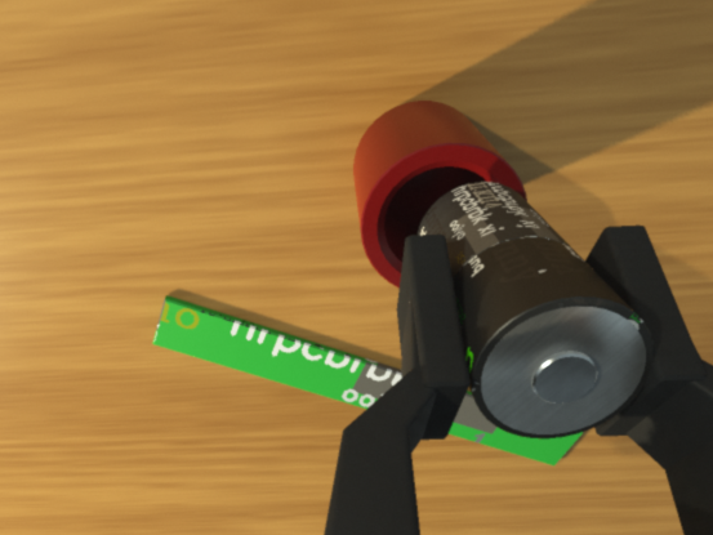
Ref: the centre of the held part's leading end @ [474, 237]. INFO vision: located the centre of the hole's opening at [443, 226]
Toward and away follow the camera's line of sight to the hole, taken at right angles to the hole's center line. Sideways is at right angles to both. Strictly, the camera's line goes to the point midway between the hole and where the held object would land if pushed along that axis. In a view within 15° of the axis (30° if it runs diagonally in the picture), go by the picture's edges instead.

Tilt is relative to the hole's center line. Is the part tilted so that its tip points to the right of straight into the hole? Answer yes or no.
no

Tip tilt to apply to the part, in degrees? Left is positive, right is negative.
-2°

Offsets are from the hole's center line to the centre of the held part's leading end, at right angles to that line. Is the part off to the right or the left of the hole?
It's off to the right.

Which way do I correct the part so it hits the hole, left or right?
left

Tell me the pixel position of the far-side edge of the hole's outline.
[465, 270]

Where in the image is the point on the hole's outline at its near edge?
[418, 177]

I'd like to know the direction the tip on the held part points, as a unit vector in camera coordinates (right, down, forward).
[0.01, -0.51, 0.86]

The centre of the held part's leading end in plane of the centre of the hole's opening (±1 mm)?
no

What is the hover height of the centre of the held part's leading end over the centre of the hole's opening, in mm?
7.2

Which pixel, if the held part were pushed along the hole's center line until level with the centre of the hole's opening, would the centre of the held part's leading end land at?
[467, 225]

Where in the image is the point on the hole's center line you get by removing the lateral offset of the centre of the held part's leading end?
[449, 238]

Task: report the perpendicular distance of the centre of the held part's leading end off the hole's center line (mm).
5.6
